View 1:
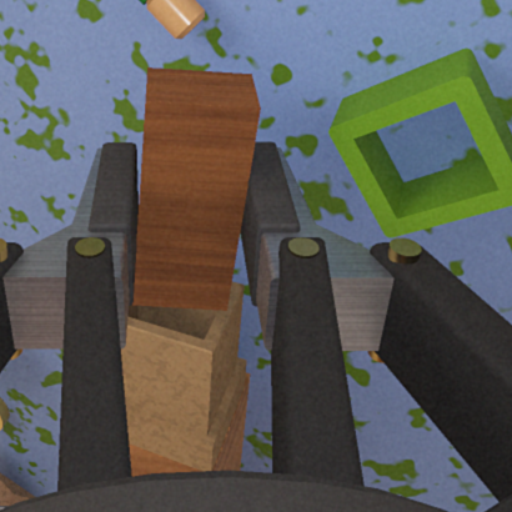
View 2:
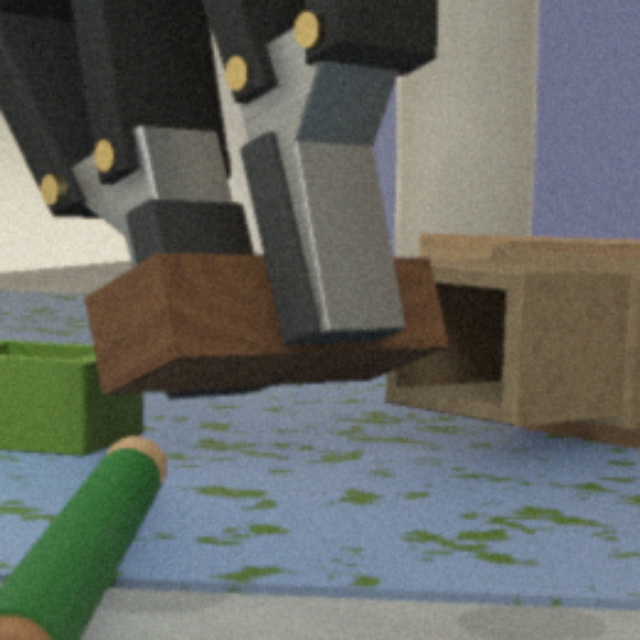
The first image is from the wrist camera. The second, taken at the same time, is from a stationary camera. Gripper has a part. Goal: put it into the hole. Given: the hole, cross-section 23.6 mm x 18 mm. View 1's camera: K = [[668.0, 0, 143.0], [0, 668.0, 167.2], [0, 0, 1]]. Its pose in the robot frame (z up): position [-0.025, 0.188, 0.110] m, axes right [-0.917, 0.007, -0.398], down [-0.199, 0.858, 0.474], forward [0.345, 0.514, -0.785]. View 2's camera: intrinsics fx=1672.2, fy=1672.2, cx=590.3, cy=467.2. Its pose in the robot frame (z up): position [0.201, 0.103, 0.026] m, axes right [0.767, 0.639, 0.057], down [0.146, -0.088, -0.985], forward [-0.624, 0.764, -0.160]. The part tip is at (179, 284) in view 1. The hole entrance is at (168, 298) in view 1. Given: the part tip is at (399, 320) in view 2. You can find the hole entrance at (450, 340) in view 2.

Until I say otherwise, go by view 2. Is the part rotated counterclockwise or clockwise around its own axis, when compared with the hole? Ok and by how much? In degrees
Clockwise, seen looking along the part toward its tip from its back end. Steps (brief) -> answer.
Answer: Across its tip, its midline runs from (389, 276) to (408, 364)
Matched to the hole, that would run from (400, 274) to (397, 365)
So it's rolled about 22° counterclockwise
=> 22 degrees counterclockwise

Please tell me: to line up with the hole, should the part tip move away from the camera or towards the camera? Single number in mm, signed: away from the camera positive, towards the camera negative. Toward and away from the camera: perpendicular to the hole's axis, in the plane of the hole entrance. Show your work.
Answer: View 2: tip at (399, 320), hole at (450, 340)
View 1: tip at (179, 284), hole at (168, 298)
Let g be the gap along the axis, d the offset away from view 2's camera, and s the offset downward in view 2
s ≈ -3.4 mm
In view 2 it looks 7.7 mm out along the axis: 0.7 g + 0.71 d + 0.01 s = 7.7
In view 1 it looks 2.4 mm across the axis (right is positive): 0.97 d + 0.25 s = 2.4
Solving: g = 7.7 mm, d = 3.4 mm
=> -3.4

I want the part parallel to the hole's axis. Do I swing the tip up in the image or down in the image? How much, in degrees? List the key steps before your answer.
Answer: Tip at (399, 320)
30 mm back along its center line: (236, 323)
If it were straight, that would be at (245, 324)
The difference has a component of 1.2 px up in the image
At about 7.07 px/mm, that's 1.2 / 7.07 = 0.2 mm
Its back end leans asin(0.2 / 30) = 0° that way
=> 0 degrees

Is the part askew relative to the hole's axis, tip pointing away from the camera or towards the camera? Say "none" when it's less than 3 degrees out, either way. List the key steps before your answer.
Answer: Tip at (399, 320)
30 mm back along its center line: (236, 323)
If it were straight, that would be at (245, 324)
The difference has a component of 8.9 px away from the camera
At about 4.47 px/mm, that's 8.9 / 4.47 = 2.0 mm
Its back end leans asin(2.0 / 30) = 4° that way, so its tip points towards the camera
=> towards
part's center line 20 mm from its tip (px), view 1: (187, 210)
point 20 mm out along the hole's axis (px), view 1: (169, 227)
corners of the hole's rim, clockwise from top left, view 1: (137, 262), (229, 287), (204, 339), (104, 309)
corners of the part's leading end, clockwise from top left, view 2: (352, 295), (429, 257), (448, 346), (370, 380)
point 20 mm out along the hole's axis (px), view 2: (355, 344)
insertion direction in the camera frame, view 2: [0.64, -0.09, 0.76]
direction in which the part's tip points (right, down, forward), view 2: [0.69, -0.08, 0.72]
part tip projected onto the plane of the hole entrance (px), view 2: (434, 319)
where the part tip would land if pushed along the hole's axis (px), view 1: (178, 311)

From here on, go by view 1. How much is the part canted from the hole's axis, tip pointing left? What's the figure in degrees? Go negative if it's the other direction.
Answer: +4

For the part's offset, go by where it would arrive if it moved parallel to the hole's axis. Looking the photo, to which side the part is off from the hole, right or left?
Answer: Right

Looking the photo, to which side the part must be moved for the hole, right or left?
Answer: Left
